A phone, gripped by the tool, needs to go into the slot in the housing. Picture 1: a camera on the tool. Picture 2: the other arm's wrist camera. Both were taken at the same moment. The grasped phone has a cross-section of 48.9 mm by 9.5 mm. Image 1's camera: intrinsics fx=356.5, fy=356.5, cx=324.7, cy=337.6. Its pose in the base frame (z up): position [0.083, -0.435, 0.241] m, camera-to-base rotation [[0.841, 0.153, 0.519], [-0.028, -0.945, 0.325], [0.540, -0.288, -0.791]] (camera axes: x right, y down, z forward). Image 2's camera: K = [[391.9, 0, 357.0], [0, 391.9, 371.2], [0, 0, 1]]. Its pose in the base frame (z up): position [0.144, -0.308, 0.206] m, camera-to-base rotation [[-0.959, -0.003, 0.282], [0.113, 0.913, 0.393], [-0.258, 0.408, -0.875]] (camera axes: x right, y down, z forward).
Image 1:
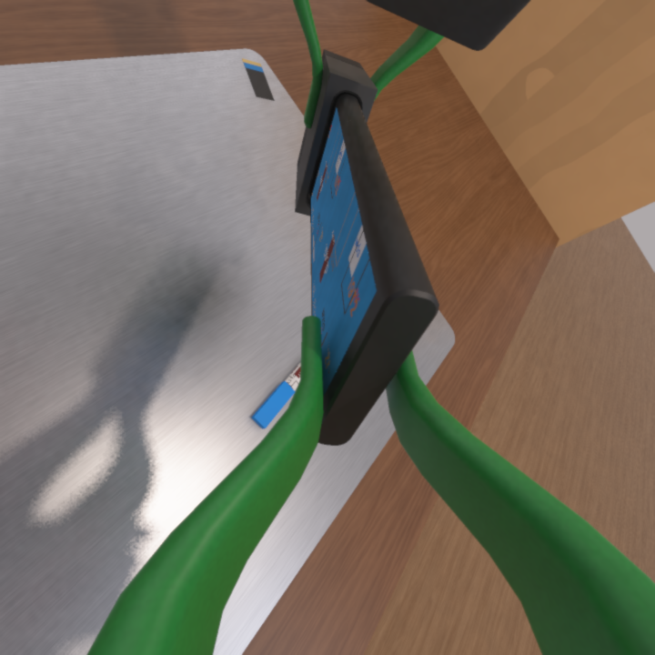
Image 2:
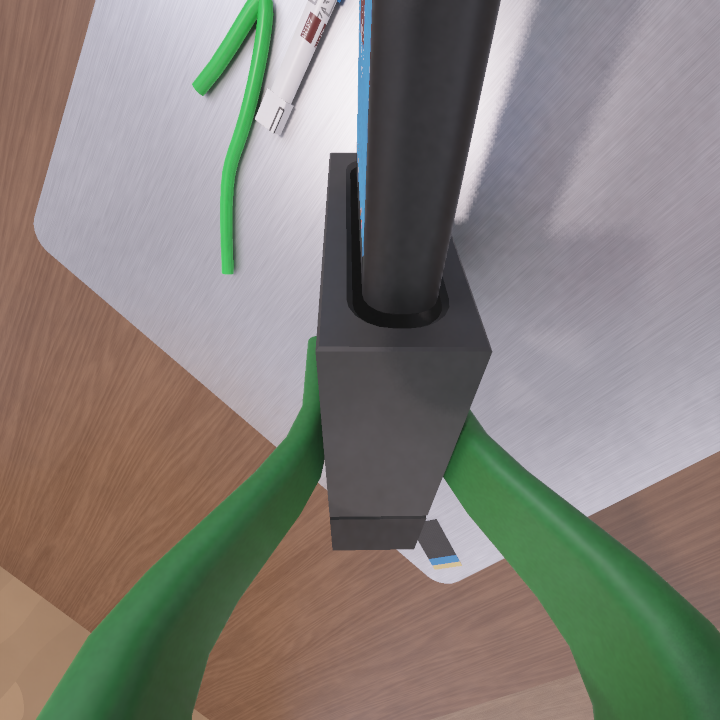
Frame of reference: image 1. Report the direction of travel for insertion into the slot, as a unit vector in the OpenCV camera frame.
[-0.04, -0.70, 0.71]
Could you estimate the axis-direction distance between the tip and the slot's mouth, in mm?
0.4
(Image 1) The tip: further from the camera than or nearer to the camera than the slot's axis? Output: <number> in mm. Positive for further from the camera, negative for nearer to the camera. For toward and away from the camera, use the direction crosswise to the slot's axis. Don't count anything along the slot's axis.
-0.8
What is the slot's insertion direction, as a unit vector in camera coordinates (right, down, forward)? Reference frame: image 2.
[-0.02, 0.66, 0.75]
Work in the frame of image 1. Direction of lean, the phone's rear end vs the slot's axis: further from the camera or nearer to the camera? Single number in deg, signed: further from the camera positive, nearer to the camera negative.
1
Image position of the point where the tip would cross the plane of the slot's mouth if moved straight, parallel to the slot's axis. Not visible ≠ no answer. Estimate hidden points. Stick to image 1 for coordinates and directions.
(332, 155)
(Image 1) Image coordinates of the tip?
(332, 156)
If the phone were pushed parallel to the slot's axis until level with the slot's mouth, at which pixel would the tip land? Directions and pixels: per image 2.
(387, 223)
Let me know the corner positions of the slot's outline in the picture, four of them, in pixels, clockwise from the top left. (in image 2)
(349, 159), (406, 160), (449, 323), (353, 323)
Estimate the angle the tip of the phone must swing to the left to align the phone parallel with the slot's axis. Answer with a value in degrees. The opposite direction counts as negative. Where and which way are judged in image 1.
0
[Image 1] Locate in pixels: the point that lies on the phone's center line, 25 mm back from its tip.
(335, 178)
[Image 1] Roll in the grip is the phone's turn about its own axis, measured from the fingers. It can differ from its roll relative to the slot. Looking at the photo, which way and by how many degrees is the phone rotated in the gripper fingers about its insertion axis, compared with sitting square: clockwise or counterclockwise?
clockwise, 18°
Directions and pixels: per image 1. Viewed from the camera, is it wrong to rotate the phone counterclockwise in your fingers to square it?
No
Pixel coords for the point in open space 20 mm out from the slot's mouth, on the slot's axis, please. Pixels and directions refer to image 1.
(334, 174)
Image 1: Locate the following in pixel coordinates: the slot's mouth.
(331, 157)
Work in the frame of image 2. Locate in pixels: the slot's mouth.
(386, 220)
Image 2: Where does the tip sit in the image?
(387, 220)
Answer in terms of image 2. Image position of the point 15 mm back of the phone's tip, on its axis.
(396, 114)
